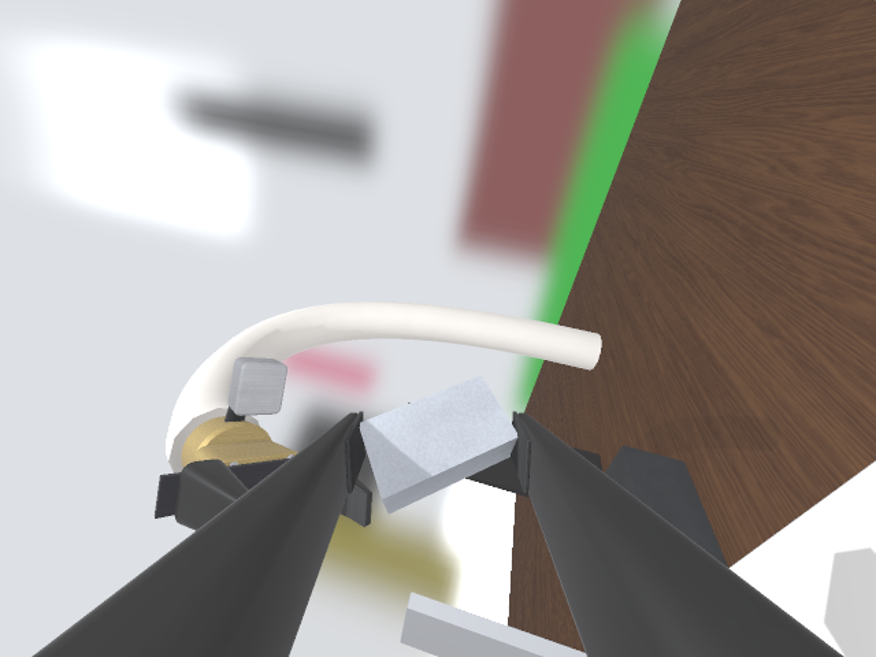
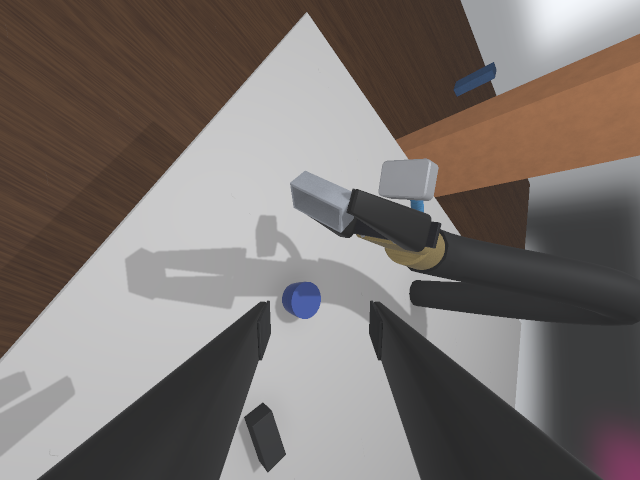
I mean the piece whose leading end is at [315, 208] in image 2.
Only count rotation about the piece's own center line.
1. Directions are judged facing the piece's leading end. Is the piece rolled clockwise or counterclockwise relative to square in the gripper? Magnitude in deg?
24 degrees clockwise
